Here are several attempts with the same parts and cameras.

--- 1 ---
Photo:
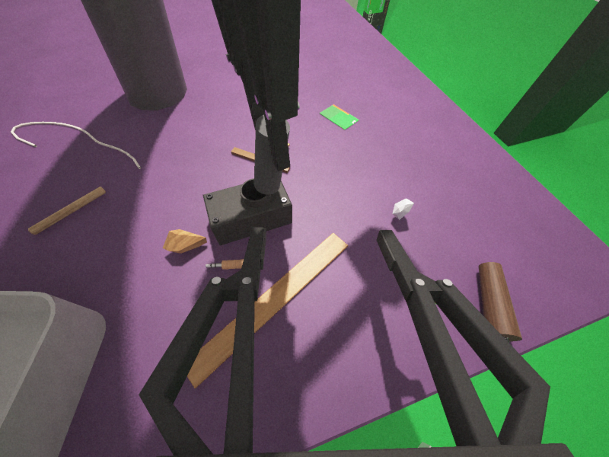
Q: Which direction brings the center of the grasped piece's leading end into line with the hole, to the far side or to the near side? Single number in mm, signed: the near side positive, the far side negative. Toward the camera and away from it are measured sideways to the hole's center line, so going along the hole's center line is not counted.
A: 2.5
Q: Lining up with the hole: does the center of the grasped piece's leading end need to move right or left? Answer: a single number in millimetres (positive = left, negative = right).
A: 10.6

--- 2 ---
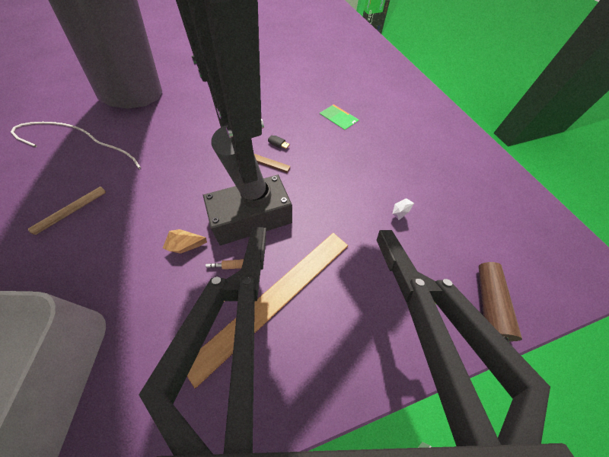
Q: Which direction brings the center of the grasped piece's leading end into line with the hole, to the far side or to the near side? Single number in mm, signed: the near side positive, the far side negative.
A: -1.7
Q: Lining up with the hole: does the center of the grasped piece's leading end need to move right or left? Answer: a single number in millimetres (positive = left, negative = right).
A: -1.7

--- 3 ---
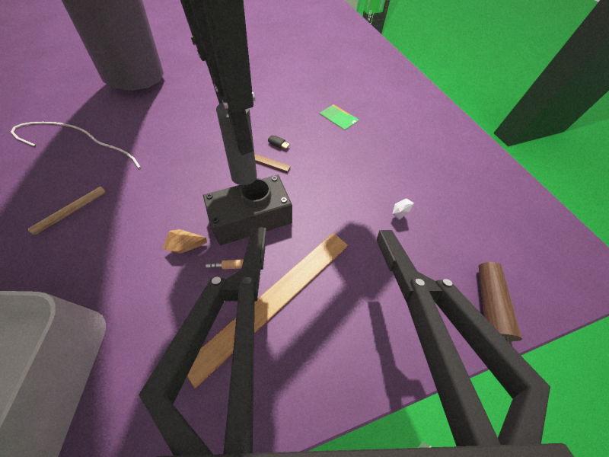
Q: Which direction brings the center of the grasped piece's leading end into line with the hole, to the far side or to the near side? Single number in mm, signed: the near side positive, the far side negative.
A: 15.7
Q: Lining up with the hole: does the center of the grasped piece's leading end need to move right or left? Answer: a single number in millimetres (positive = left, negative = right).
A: -6.7

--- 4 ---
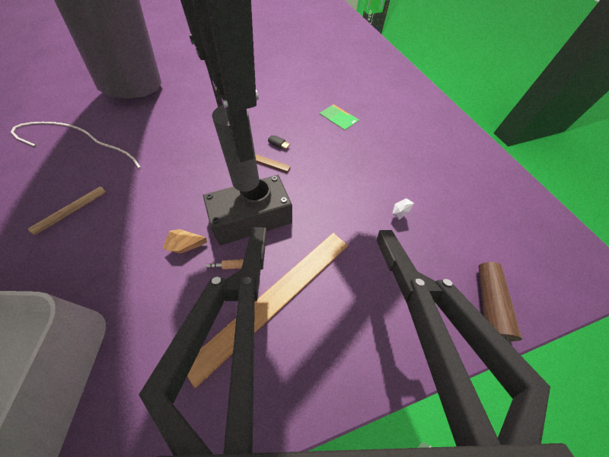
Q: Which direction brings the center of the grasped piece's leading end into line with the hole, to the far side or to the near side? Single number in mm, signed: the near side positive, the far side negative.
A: 3.0
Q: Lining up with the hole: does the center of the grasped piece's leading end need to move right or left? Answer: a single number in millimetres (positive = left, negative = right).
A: -6.0
